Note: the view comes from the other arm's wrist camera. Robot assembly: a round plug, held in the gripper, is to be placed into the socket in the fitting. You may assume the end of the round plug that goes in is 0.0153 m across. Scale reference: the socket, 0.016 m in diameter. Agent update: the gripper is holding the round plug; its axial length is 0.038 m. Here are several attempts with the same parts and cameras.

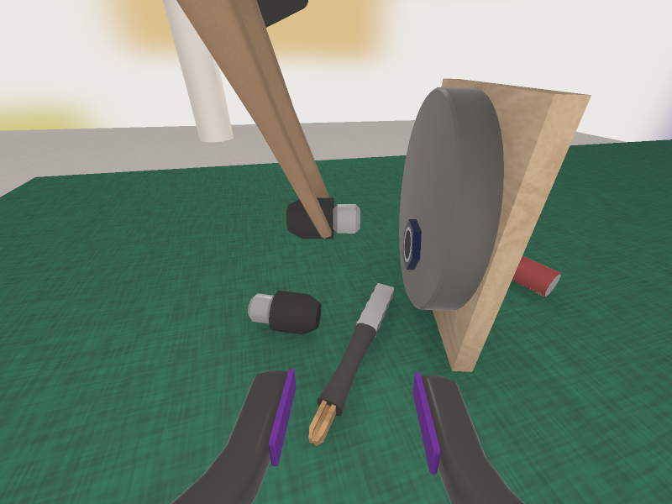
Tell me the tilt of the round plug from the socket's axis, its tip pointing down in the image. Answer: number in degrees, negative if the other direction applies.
-2
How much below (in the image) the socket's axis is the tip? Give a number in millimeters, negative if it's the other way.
-12.8
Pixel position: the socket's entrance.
[407, 244]
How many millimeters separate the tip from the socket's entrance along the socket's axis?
27.2 mm

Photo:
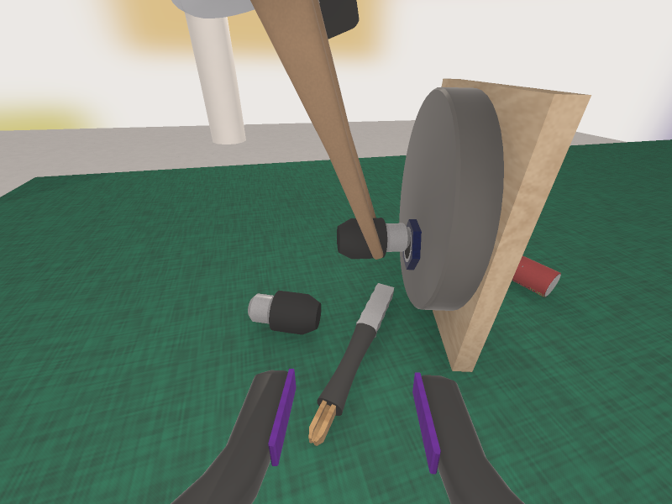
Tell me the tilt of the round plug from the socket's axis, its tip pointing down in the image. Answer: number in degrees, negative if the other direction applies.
-4
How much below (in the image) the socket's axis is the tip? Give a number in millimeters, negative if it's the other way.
-4.0
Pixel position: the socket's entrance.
[407, 244]
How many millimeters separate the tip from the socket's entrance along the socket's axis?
1.0 mm

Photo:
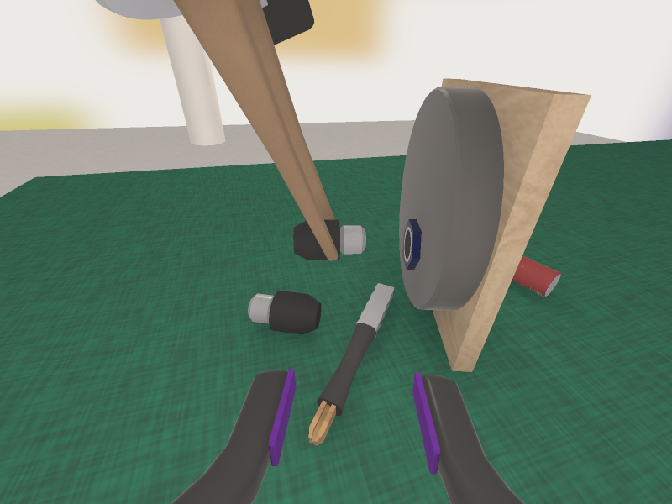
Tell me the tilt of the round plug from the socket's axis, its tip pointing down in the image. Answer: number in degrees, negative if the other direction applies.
-3
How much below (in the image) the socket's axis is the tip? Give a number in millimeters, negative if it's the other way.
-1.8
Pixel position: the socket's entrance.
[407, 244]
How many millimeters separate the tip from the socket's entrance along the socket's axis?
24.0 mm

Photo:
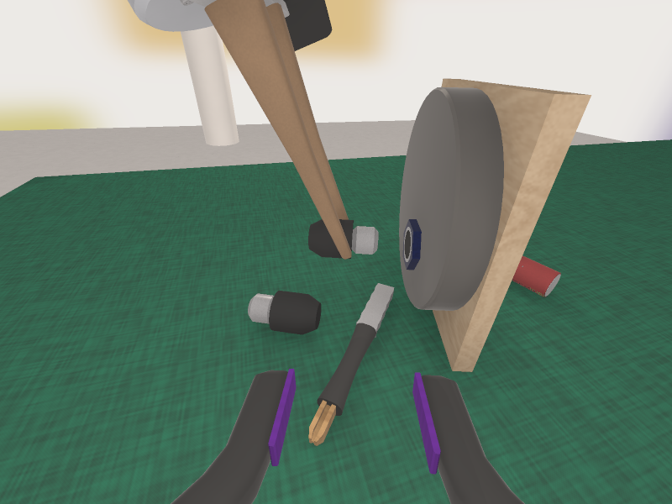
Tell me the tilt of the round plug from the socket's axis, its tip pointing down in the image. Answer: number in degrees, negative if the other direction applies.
1
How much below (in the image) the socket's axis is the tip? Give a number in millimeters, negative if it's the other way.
-1.3
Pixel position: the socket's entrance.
[407, 244]
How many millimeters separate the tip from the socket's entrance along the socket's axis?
16.5 mm

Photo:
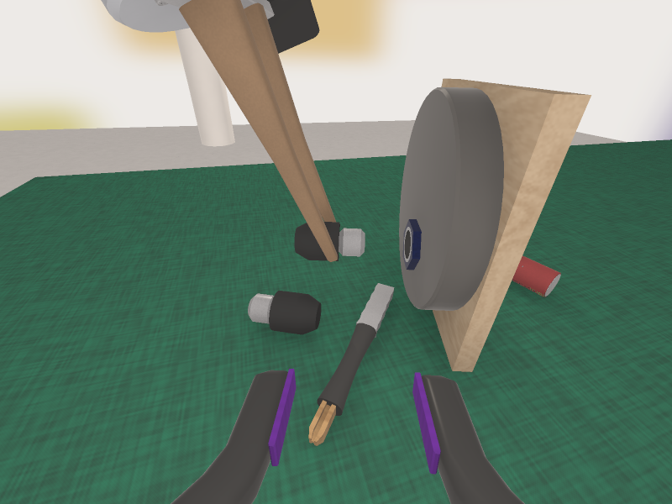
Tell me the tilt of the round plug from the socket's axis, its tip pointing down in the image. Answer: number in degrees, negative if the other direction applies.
0
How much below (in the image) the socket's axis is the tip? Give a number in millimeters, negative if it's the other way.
0.0
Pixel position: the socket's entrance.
[407, 244]
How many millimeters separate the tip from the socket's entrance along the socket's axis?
23.8 mm

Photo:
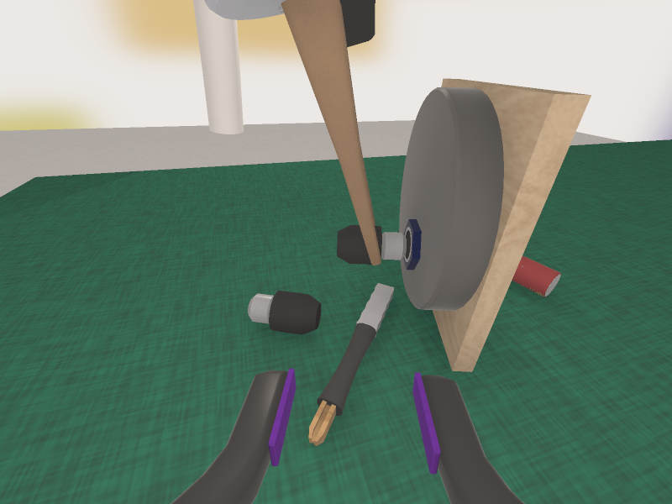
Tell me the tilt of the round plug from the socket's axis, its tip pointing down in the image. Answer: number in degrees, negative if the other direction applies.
0
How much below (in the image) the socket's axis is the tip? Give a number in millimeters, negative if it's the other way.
1.2
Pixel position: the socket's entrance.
[407, 244]
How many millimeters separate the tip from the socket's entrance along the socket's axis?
1.1 mm

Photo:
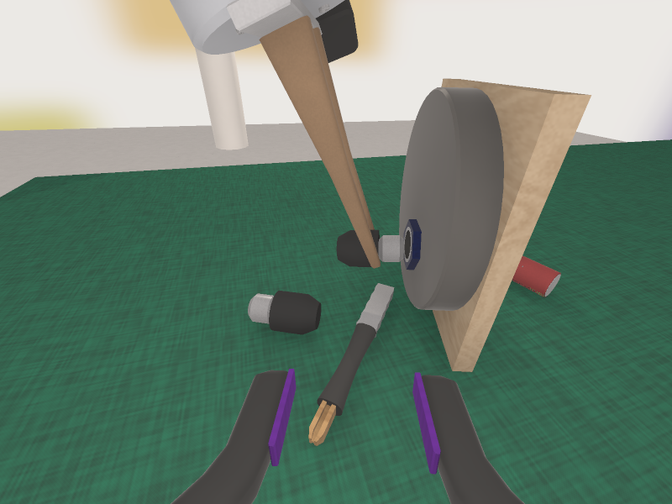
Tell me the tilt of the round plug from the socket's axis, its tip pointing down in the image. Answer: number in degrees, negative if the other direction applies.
-2
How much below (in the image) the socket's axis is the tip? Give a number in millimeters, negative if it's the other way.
2.5
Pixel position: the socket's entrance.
[407, 244]
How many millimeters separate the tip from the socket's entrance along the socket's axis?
1.0 mm

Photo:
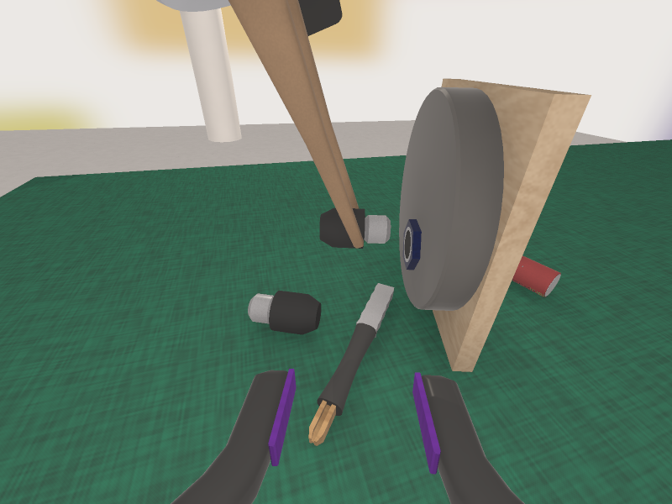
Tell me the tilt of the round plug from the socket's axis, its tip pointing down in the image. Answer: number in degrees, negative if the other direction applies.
0
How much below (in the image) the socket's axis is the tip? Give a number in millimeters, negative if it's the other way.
-7.7
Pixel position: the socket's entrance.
[407, 244]
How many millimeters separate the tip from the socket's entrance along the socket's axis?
10.6 mm
